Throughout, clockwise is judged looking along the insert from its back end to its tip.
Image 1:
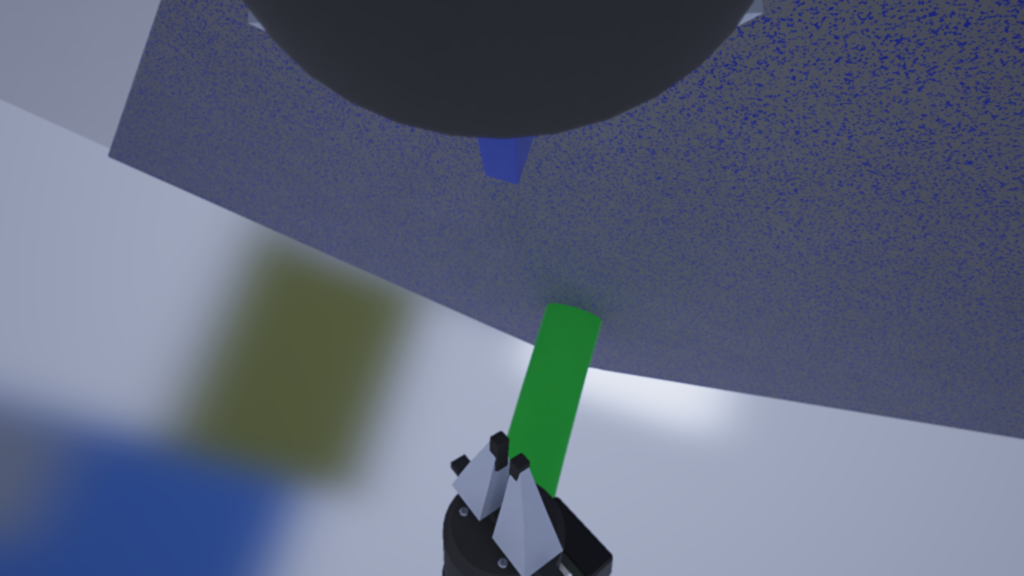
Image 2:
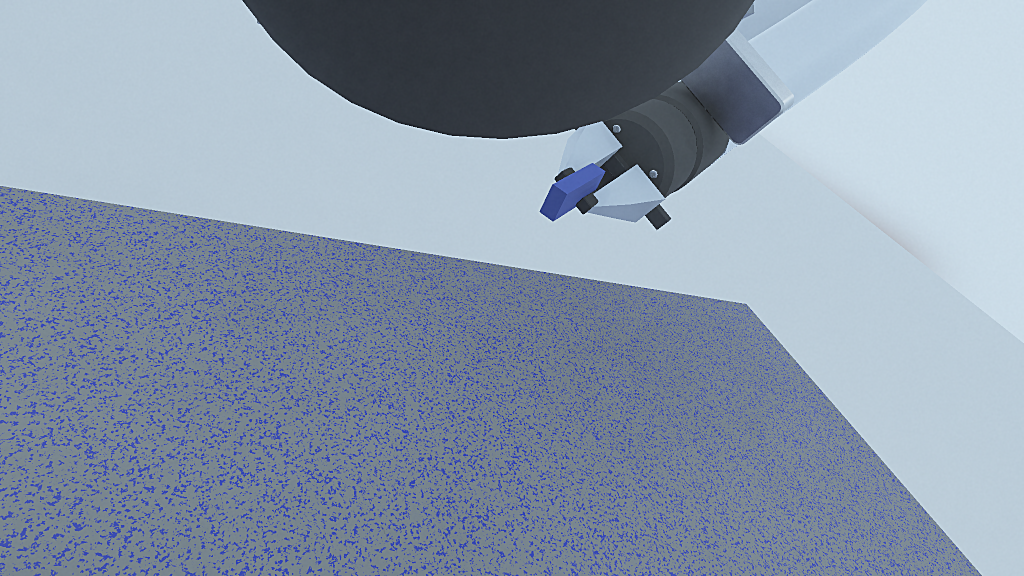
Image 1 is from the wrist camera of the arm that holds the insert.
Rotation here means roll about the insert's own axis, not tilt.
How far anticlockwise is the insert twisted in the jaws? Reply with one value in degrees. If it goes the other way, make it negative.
-18.5
